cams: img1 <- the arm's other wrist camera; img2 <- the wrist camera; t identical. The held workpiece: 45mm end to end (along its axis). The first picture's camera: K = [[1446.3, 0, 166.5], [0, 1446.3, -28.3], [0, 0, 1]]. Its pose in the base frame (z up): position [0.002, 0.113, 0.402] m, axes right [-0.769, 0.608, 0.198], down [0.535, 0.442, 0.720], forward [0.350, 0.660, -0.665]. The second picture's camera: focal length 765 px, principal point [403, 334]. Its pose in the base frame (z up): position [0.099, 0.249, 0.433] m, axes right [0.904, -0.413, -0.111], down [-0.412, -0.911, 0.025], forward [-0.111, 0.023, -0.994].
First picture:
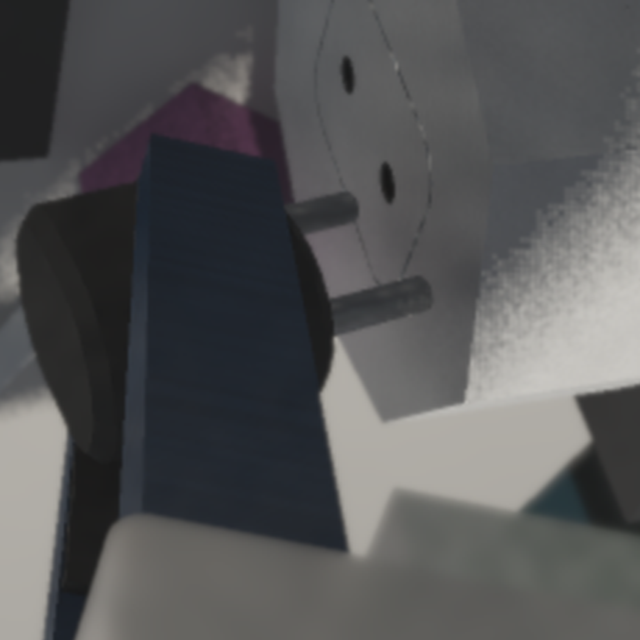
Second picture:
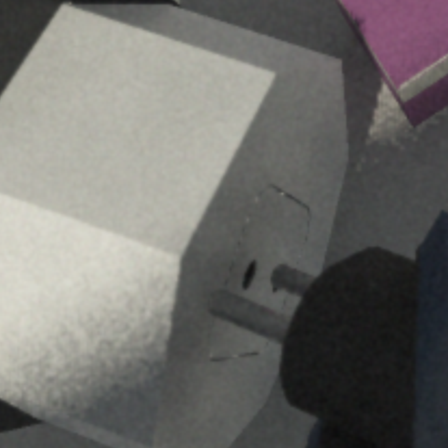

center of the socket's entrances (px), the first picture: [366, 127]
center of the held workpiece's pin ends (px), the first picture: [388, 247]
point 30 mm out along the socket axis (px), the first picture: [157, 149]
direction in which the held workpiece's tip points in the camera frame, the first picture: [0.93, -0.16, 0.33]
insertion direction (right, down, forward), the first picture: [0.98, -0.08, 0.20]
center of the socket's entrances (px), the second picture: [264, 277]
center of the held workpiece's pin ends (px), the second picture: [246, 286]
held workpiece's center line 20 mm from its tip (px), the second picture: [352, 330]
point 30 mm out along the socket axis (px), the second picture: [410, 329]
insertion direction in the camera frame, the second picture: [-0.94, -0.33, 0.10]
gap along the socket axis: 3.6 mm
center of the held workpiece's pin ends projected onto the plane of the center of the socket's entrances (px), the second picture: [227, 279]
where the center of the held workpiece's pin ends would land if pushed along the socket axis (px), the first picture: [414, 243]
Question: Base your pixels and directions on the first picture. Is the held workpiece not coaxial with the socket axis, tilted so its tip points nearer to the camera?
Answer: no
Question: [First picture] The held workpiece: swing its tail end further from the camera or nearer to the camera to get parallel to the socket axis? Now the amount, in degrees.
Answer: 7 degrees further
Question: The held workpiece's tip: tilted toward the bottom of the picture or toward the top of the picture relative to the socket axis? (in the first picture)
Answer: up
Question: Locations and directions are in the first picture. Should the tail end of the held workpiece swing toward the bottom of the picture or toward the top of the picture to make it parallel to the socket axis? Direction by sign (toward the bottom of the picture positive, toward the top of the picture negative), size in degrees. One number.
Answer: -6
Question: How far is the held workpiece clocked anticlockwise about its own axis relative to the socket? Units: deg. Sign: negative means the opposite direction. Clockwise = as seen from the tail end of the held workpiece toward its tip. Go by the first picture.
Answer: 20
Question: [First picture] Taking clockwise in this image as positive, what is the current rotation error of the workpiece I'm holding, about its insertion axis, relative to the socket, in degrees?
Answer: -20°
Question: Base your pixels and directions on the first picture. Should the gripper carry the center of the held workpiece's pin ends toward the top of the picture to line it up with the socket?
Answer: yes
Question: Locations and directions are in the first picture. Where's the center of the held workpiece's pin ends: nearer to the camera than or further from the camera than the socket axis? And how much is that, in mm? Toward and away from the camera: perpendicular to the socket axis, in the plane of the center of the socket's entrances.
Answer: 12.2 mm nearer
